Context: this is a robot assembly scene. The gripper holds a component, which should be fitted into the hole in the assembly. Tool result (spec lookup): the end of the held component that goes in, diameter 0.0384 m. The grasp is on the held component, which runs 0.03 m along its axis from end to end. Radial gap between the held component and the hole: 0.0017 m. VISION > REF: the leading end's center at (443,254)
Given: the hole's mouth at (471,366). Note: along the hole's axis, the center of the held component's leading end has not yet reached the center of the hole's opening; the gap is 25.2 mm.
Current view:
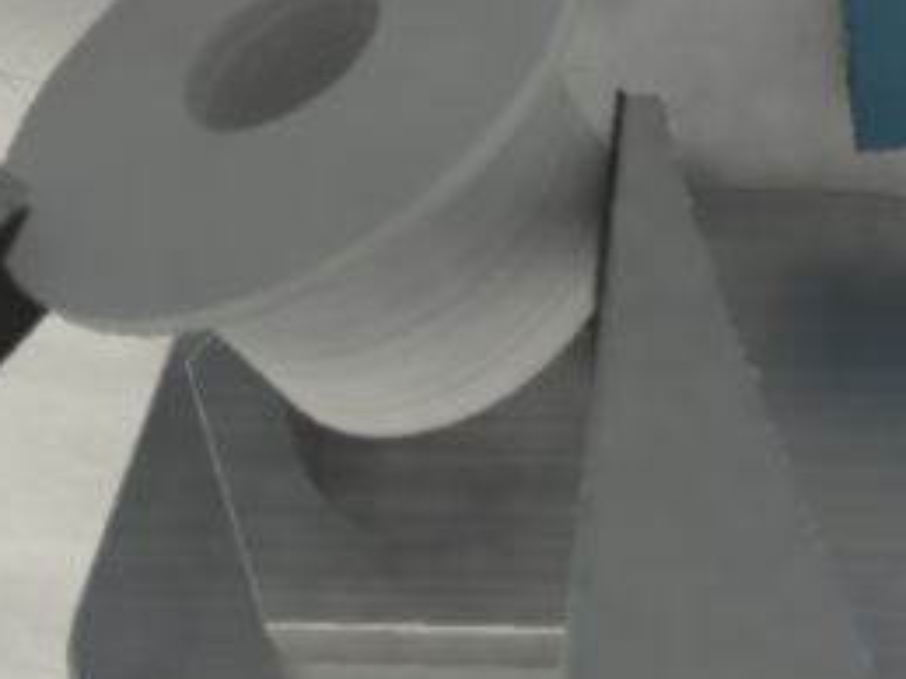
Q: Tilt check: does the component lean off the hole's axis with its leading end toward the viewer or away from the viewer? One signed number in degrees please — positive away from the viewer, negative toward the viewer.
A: -7
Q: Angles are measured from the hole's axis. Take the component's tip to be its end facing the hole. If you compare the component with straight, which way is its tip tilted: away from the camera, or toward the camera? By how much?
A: Toward the camera, 7 degrees
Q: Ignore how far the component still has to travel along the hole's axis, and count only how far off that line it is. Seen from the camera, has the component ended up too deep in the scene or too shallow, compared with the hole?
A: Too shallow
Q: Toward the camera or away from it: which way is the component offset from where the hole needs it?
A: Toward
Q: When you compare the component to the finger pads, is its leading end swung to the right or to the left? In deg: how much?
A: Right, 19 degrees
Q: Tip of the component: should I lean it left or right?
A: Left.
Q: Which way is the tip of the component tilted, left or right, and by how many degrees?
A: Right, 18 degrees
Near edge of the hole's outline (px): (506,539)
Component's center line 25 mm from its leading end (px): (312,86)
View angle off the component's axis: 47 degrees
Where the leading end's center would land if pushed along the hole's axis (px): (470,384)
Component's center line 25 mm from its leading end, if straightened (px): (406,78)
